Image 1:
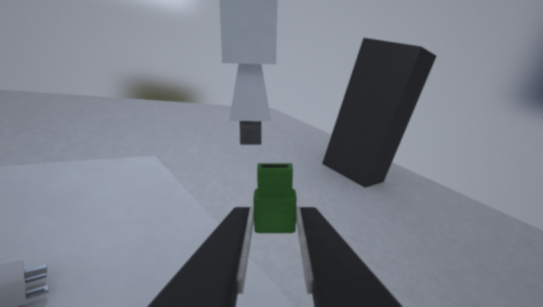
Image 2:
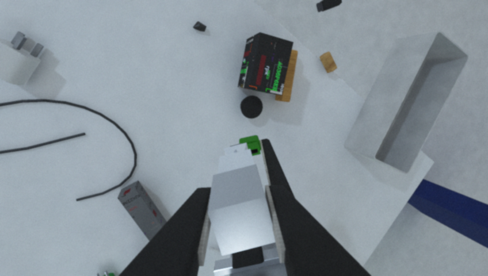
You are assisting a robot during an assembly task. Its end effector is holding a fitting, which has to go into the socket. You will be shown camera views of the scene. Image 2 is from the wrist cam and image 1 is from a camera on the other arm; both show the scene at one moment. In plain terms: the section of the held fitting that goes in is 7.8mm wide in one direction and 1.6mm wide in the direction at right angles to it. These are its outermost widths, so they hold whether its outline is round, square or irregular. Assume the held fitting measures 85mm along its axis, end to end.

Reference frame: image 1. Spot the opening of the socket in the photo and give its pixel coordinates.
(274, 166)

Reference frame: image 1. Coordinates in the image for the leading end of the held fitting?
(250, 144)

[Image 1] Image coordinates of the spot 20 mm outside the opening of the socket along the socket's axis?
(274, 107)

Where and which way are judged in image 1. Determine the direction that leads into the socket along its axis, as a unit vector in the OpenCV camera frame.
[0.00, 0.95, 0.32]

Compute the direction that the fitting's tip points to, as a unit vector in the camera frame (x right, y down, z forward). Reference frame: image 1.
[-0.02, 0.94, 0.33]

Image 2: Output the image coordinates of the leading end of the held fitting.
(235, 145)

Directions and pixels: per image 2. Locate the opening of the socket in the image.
(251, 152)

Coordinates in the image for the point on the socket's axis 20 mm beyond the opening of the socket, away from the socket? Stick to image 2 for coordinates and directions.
(253, 162)

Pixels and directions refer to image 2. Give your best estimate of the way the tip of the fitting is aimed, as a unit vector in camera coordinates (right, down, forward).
[-0.07, -0.27, 0.96]

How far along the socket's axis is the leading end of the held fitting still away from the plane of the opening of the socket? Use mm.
5.3 mm

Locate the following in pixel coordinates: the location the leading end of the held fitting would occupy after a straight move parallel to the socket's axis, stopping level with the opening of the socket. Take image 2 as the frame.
(235, 143)

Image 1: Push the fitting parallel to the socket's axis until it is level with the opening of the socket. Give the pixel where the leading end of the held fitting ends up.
(251, 157)

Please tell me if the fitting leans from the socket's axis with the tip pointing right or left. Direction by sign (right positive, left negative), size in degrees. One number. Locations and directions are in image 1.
-1

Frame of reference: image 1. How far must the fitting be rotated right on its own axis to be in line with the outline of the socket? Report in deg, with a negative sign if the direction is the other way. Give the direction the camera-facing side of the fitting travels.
-2

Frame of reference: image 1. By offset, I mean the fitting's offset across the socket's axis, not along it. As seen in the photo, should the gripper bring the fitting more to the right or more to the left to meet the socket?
It should bring it more to the right.

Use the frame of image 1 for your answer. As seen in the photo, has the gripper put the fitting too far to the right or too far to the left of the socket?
It has put it too far to the left.

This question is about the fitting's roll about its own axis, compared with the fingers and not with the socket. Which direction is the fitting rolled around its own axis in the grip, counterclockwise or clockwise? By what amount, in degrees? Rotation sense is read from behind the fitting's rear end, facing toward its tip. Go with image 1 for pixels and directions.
13 degrees counterclockwise

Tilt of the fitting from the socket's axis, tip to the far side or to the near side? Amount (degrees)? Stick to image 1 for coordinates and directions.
1 degree to the far side

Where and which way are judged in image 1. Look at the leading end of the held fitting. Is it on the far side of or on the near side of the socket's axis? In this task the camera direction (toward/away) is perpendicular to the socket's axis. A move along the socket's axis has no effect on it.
Far side

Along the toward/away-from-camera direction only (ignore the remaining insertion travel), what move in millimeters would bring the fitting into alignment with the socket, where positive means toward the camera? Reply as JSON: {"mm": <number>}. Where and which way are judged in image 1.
{"mm": 8.8}

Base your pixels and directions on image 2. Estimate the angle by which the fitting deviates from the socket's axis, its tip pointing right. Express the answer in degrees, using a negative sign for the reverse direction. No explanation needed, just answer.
-1
